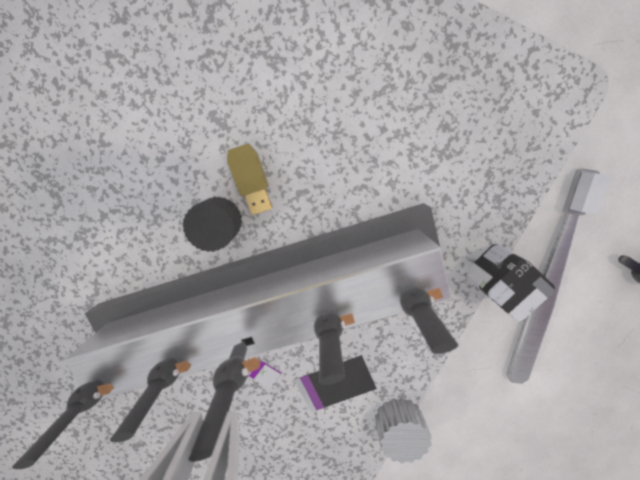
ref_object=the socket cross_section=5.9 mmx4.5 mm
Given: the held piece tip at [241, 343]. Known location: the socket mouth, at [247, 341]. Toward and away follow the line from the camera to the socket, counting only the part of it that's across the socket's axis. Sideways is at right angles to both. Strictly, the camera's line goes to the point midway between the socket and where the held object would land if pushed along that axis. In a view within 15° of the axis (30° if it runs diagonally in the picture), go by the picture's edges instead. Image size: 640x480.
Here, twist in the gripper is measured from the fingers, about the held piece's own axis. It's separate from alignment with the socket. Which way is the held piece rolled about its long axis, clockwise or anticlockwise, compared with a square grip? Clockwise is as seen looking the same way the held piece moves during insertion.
Anticlockwise
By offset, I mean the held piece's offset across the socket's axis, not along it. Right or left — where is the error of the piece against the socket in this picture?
Left
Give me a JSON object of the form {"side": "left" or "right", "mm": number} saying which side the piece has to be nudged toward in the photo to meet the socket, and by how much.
{"side": "right", "mm": 2.4}
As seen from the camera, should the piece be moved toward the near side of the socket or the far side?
far
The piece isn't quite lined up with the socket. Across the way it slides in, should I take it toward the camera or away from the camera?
away
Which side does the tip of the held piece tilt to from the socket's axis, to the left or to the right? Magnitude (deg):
Left, 1 degree
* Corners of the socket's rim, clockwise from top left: [240, 339], [252, 336], [255, 344], [244, 347]
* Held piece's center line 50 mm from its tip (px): [210, 431]
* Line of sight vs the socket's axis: 34 degrees
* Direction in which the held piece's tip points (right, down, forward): [-0.02, -0.26, 0.96]
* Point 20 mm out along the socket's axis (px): [238, 367]
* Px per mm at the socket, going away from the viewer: 1.8
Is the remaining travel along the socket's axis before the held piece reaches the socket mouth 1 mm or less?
No
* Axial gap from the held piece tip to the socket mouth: 6.8 mm
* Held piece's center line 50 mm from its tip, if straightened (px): [208, 431]
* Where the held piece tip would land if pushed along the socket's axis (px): [244, 335]
